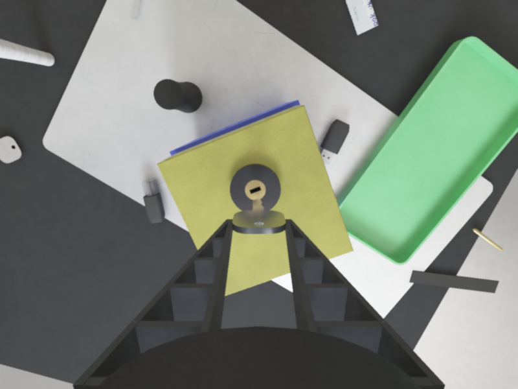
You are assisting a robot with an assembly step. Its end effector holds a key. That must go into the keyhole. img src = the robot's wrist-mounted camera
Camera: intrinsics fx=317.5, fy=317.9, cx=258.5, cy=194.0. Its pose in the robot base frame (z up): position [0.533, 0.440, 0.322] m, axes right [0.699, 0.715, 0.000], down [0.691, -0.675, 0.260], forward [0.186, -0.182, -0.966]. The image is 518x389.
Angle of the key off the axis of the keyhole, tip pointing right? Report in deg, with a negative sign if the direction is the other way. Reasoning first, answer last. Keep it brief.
Tip at (258, 200)
30 mm back along its center line: (258, 217)
If it were straight, that would be at (258, 217)
The difference has a component of 0.7 px right
At about 2.09 px/mm, that's 0.7 / 2.09 = 0.3 mm
Its back end leans asin(0.3 / 30) = 1° that way, so its tip points left
=> -1
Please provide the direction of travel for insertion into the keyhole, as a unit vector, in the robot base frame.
[0.00, 0.00, -1.00]
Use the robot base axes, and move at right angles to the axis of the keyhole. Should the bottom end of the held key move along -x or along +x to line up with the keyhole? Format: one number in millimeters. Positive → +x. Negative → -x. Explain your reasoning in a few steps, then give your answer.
Move right ≈ -1.7 mm, along [0.70, 0.72, 0.00]
Move down in the image ≈ -4.7 mm, along [0.72, -0.70, 0.00]
x: -1.7 × 0.7 + -4.7 × 0.72 = -4.6 mm
=> -4.6
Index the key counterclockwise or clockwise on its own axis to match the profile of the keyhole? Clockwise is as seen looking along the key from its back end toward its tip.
Counterclockwise
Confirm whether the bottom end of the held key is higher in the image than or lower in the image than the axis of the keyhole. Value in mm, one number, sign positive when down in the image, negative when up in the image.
4.7
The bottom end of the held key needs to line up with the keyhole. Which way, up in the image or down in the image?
Up
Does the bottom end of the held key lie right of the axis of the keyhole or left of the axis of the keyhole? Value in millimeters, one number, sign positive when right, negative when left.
1.7
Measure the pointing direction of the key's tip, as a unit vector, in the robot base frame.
[-0.01, -0.01, -1.00]
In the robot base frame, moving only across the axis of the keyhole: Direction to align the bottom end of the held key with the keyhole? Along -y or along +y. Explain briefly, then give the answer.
Move right ≈ -1.7 mm, along [0.70, 0.72, 0.00]
Move down in the image ≈ -4.7 mm, along [0.72, -0.70, 0.00]
y: -1.7 × 0.72 + -4.7 × -0.7 = 2.1 mm
=> +y
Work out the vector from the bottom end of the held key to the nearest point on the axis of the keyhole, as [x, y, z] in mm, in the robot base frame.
[-4.6, 2.0, 0.0]
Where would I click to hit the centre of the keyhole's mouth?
(255, 190)
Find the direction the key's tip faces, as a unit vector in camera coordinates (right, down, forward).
[-0.01, -0.26, 0.97]
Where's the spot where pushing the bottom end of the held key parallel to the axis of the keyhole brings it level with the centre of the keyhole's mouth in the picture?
(258, 197)
